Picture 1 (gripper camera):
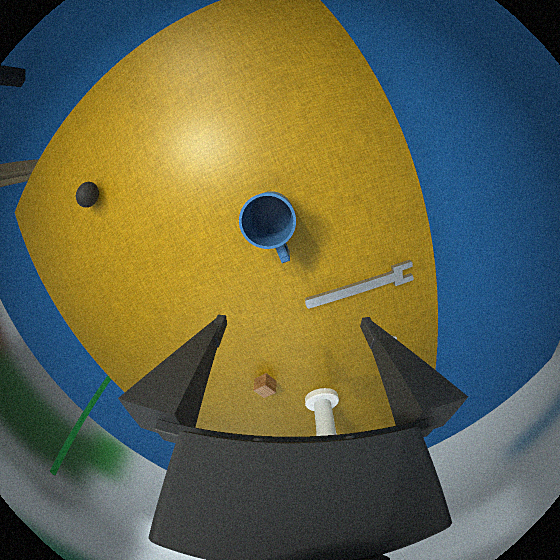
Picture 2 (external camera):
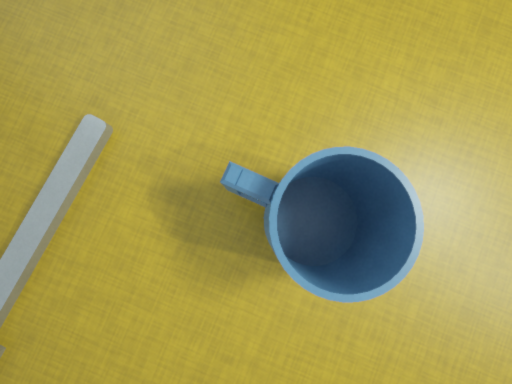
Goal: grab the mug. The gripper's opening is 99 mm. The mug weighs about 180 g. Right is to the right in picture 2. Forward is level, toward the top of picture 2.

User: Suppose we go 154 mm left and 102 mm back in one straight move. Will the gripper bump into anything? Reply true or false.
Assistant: false
